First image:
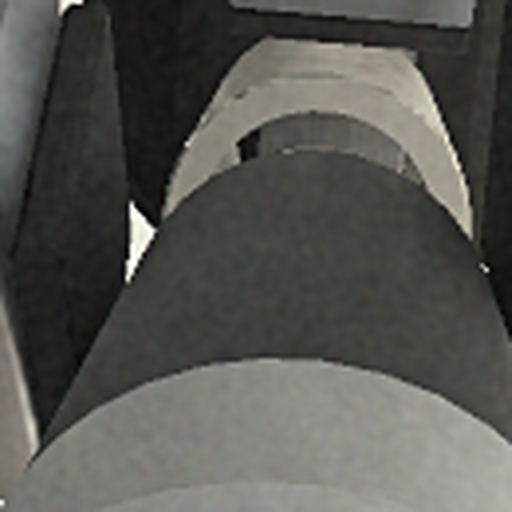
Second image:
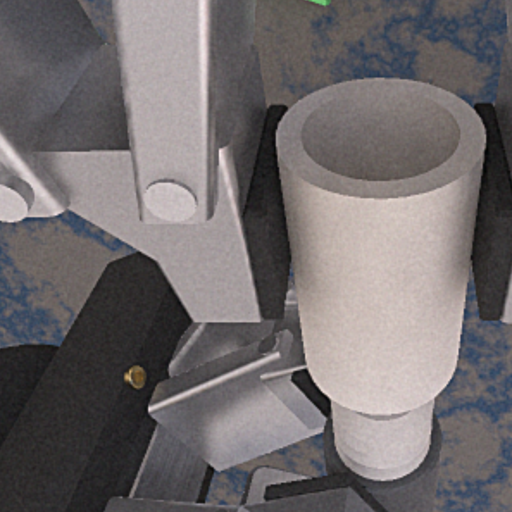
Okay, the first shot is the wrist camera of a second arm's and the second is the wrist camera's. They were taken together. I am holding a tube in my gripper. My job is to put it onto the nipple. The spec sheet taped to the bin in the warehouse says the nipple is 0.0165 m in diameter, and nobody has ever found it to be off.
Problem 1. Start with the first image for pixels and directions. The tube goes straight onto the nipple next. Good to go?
Yes. It's lined up and straight, so slide it straight on.
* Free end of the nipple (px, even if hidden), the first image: (314, 260)
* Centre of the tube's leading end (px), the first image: (316, 227)
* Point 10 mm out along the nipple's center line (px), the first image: (317, 225)
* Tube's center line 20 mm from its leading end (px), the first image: (320, 173)
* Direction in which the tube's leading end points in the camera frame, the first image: [-0.07, 0.26, -0.96]
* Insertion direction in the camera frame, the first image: [-0.07, 0.26, -0.96]
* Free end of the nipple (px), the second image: (382, 383)
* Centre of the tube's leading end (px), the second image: (381, 347)
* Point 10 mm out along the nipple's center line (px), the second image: (382, 344)
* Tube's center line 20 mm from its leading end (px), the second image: (380, 250)
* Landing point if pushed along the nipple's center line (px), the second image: (381, 382)
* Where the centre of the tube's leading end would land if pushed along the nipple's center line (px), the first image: (313, 258)
